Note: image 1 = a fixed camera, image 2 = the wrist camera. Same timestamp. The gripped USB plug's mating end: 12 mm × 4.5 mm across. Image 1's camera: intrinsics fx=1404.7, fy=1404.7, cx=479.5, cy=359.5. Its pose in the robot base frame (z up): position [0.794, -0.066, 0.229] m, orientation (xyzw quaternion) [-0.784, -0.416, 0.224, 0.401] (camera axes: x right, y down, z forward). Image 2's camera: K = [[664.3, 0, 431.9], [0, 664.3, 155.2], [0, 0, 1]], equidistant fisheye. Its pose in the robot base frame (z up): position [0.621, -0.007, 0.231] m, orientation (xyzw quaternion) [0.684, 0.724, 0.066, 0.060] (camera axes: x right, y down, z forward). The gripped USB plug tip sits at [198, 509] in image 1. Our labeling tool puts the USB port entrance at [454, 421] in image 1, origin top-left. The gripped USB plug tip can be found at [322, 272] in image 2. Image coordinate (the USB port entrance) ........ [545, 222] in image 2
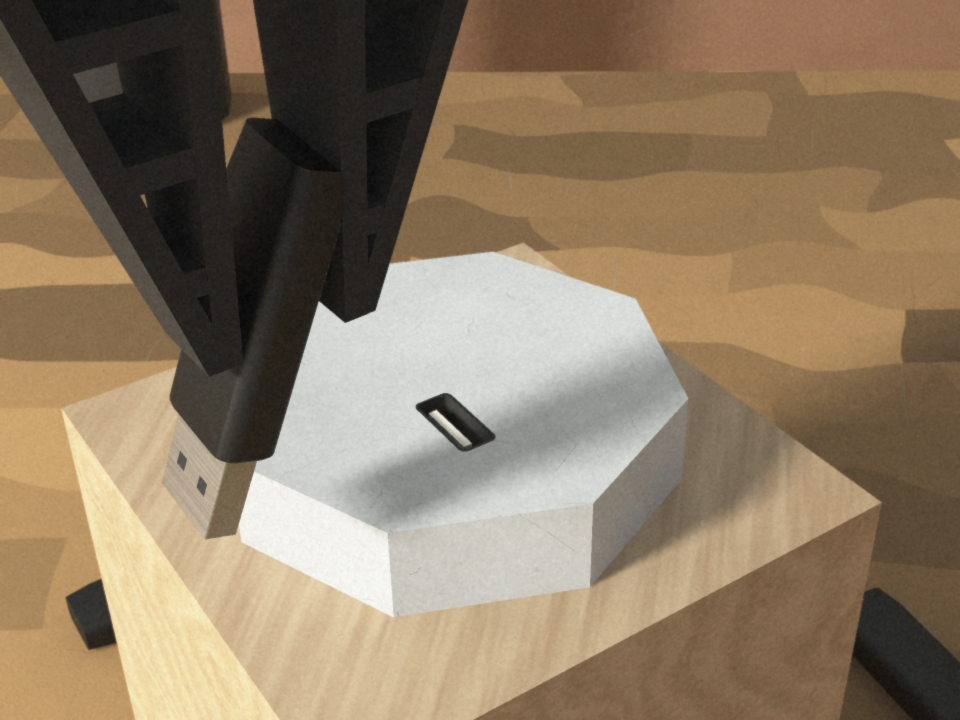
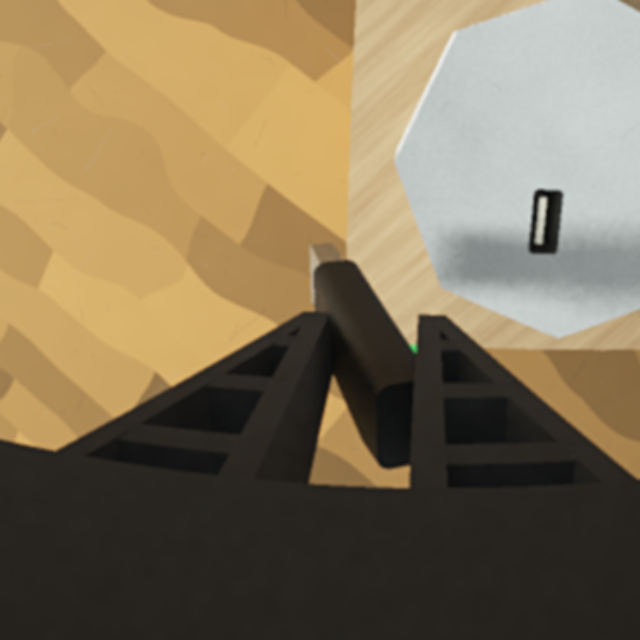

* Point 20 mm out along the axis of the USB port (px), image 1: [450, 306]
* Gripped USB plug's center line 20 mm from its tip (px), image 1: [235, 371]
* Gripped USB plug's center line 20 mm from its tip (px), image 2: [347, 321]
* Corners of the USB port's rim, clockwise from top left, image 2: [535, 190], [561, 192], [555, 252], [530, 251]
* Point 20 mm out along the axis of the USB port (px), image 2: [565, 253]
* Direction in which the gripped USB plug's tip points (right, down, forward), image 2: [-0.35, -0.24, 0.91]
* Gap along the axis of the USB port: 11.2 mm
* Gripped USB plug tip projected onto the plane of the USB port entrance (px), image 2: [330, 253]
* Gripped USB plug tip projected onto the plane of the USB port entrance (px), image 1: [209, 575]

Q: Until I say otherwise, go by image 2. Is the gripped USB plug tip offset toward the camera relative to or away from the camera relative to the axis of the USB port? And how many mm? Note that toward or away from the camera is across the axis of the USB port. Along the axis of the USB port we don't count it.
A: 4.9 mm away

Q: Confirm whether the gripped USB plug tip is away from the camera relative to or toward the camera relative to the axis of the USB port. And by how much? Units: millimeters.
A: 4.9 mm away

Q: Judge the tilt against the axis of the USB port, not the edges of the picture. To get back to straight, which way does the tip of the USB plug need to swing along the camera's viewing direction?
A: Away from the camera

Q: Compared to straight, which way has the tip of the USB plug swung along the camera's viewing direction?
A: Toward the camera

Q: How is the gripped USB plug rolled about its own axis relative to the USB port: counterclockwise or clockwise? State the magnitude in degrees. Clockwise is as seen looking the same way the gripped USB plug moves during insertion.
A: 3° counterclockwise

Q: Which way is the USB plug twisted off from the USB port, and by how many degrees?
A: Counterclockwise, 3°

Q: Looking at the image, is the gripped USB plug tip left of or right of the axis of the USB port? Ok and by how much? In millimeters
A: 43.7 mm left

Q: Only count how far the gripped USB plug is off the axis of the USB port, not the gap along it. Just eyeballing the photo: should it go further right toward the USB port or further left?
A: It should go further right.

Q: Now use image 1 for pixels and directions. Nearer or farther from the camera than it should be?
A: nearer

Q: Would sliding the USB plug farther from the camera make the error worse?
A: No
